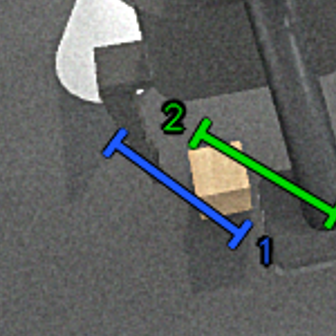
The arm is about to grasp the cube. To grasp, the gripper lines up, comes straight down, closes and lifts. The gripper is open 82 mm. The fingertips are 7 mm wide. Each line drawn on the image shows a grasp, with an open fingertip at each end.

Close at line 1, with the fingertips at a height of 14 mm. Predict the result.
It slips out as the fingers close.
